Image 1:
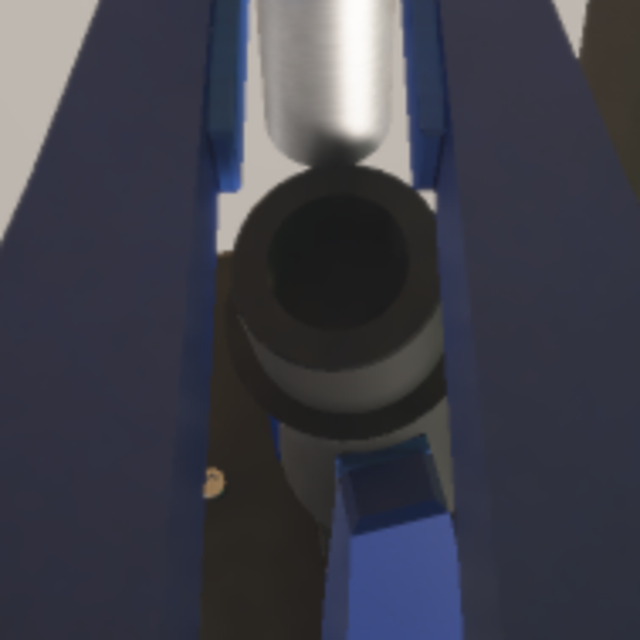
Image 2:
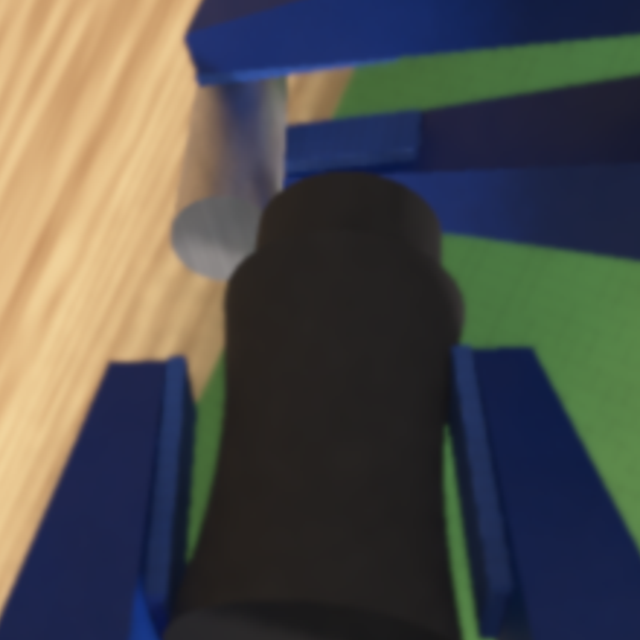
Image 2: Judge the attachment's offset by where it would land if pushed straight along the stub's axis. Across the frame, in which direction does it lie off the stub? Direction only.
right
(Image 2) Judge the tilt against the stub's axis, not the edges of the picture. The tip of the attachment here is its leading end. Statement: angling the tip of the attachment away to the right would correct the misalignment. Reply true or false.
false
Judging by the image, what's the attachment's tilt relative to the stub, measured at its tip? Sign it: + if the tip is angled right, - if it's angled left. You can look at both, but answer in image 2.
4°
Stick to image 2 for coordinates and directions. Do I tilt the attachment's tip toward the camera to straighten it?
No.
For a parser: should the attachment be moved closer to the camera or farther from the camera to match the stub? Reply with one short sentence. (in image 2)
It should be moved farther from the camera.
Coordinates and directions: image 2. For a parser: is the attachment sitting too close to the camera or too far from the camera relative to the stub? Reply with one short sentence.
It is too close to the camera.
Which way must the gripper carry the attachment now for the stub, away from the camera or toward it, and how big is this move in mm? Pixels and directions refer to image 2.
Away from the camera, 3.8 mm.
